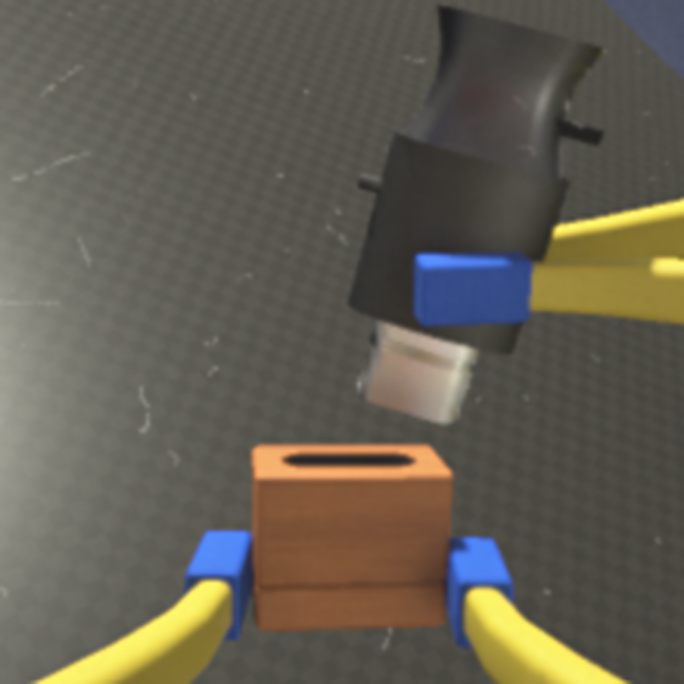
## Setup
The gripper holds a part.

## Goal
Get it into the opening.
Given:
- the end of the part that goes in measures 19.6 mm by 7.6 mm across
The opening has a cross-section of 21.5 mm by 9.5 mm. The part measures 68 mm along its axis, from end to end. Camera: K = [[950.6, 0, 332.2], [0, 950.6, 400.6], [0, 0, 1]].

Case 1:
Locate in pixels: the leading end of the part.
[405, 406]
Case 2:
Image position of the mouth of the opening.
[348, 459]
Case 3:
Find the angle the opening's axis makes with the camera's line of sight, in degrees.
75 degrees
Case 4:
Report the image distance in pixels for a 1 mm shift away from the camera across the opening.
1.7
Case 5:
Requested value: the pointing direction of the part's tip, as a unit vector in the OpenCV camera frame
[-0.25, 0.91, 0.34]
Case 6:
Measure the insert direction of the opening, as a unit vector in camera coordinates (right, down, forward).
[-0.02, 0.98, 0.21]
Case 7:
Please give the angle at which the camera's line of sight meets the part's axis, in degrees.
71 degrees
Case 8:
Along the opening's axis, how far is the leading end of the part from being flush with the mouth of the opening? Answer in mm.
3 mm
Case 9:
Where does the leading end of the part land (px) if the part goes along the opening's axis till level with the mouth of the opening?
[405, 420]
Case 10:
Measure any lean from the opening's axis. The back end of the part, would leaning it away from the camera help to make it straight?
Yes
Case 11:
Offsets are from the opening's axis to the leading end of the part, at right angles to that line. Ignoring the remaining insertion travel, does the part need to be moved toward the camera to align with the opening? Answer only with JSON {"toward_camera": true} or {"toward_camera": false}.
{"toward_camera": true}
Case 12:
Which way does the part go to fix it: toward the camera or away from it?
Toward the camera, 30 mm.
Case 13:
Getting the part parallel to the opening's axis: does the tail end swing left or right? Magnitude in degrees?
left, 14 degrees
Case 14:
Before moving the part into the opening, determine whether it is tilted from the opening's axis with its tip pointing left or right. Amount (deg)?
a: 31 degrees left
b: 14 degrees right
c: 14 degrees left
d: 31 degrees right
c
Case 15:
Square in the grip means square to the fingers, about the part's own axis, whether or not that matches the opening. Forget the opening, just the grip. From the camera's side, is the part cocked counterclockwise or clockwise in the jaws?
clockwise
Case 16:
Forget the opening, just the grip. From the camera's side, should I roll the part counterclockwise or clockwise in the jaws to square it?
counterclockwise
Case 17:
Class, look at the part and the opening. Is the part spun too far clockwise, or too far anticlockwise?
clockwise
